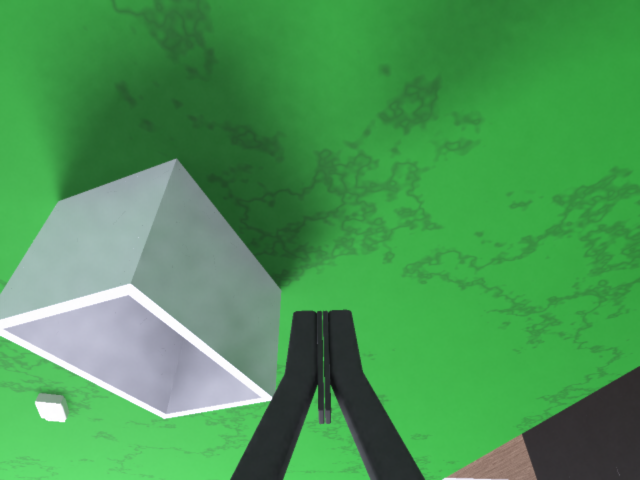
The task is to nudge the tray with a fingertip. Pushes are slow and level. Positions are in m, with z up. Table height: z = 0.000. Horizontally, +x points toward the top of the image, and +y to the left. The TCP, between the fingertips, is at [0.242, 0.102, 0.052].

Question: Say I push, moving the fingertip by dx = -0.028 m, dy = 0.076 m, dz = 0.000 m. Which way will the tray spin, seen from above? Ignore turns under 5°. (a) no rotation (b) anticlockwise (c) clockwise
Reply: a

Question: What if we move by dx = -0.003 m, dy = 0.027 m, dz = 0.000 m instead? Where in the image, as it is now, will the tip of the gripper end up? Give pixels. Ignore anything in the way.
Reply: [243, 324]

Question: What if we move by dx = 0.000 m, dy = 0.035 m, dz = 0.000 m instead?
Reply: [219, 321]

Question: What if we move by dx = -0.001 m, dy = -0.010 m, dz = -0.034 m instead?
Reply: [346, 246]

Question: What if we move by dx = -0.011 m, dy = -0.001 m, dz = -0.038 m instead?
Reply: [323, 255]
